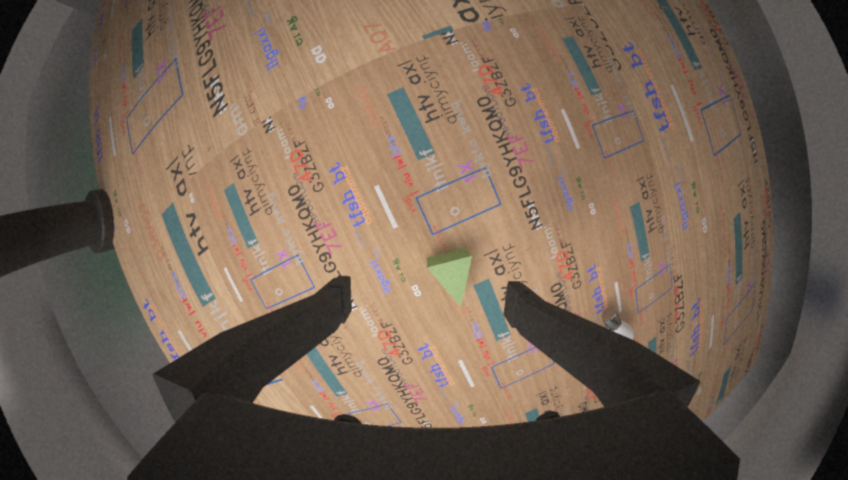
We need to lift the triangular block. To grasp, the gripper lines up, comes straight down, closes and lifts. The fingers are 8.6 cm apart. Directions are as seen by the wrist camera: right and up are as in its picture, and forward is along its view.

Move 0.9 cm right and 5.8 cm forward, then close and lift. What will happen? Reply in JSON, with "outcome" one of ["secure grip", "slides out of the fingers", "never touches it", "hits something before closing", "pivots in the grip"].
{"outcome": "secure grip"}

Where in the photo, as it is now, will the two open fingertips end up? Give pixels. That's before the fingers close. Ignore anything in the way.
(382, 279) and (495, 282)
